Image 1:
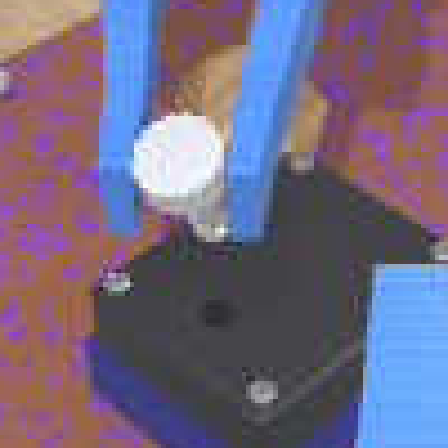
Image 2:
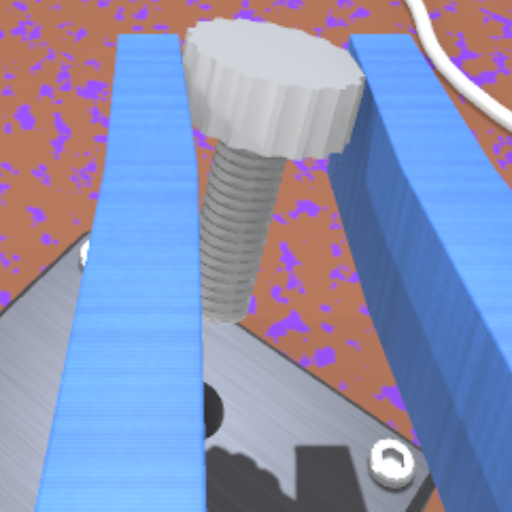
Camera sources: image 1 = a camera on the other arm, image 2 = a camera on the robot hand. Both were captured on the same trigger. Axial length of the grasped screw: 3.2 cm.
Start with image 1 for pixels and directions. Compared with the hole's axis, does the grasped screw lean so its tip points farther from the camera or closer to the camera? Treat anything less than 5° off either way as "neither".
farther
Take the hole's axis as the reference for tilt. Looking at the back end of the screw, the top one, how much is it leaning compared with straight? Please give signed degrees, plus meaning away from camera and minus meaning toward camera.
-20°
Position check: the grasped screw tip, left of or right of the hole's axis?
left
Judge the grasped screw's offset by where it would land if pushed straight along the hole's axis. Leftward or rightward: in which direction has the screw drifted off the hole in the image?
Leftward
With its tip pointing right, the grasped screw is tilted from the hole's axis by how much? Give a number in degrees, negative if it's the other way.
12
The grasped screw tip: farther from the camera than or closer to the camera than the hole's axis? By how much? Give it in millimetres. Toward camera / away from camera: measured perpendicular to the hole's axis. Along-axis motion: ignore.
farther, 1.5 mm
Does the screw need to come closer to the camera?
Yes.
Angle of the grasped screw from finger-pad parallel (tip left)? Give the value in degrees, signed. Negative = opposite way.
-10
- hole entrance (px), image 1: (219, 313)
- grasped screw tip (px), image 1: (213, 226)
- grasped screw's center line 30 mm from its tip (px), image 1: (178, 158)
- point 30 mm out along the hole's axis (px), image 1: (216, 215)
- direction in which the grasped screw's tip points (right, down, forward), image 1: [0.16, 0.44, 0.88]
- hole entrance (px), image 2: (189, 409)
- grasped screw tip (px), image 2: (213, 304)
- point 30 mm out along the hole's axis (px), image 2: (208, 271)
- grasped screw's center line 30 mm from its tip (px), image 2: (272, 64)
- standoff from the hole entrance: 25.7 mm
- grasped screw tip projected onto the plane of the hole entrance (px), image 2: (196, 419)
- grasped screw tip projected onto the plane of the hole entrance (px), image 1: (216, 308)
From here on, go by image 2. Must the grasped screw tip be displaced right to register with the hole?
no
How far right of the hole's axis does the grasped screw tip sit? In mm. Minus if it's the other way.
1.1
